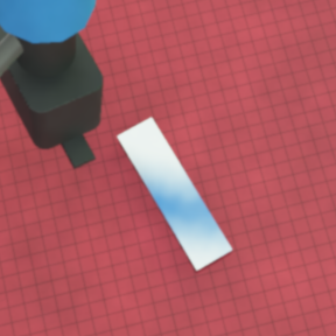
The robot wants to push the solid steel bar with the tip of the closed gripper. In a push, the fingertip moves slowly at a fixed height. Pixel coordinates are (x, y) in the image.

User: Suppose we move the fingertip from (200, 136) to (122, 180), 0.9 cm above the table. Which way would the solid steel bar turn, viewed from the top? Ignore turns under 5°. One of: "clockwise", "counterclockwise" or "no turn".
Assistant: counterclockwise

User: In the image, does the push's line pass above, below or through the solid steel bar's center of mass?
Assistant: Above it

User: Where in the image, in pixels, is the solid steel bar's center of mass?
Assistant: (173, 194)
